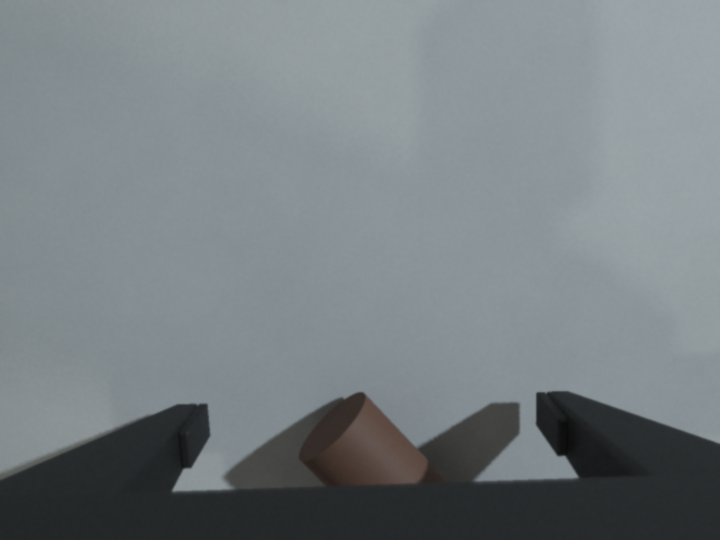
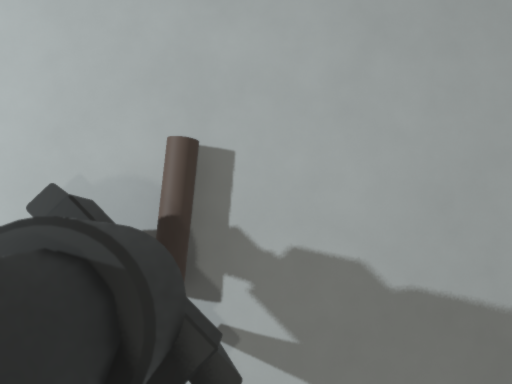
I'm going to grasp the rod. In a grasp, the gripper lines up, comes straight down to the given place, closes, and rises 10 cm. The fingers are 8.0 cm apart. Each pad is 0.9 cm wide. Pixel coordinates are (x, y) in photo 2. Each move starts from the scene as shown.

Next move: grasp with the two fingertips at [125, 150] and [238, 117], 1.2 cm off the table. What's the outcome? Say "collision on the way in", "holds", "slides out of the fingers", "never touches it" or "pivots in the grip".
slides out of the fingers

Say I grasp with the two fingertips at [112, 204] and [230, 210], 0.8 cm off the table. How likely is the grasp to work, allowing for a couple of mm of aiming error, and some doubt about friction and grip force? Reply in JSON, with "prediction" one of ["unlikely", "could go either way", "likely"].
{"prediction": "likely"}

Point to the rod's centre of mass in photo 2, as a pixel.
[175, 214]

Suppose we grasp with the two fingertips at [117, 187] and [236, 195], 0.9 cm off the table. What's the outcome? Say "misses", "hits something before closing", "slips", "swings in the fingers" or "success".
success

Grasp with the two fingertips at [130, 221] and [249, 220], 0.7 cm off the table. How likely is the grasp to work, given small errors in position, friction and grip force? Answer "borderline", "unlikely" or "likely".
likely

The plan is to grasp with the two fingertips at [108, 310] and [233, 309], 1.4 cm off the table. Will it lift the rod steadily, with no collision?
No

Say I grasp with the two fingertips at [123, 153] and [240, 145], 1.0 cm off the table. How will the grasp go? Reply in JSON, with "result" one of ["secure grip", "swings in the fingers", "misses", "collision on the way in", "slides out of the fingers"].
{"result": "secure grip"}

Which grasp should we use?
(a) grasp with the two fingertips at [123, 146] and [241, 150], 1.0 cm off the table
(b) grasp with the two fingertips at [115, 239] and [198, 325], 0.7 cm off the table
(a)

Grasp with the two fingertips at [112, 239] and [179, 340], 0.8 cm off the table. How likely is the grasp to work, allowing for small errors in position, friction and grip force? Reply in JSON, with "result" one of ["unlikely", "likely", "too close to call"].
{"result": "unlikely"}

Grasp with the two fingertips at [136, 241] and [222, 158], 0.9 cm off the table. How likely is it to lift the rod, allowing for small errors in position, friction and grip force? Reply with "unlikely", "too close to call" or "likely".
too close to call

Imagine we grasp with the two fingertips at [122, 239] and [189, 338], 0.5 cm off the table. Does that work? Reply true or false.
false

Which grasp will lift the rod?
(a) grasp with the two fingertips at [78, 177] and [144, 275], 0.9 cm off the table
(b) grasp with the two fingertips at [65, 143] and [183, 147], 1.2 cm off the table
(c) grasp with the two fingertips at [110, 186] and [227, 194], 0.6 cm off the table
(c)
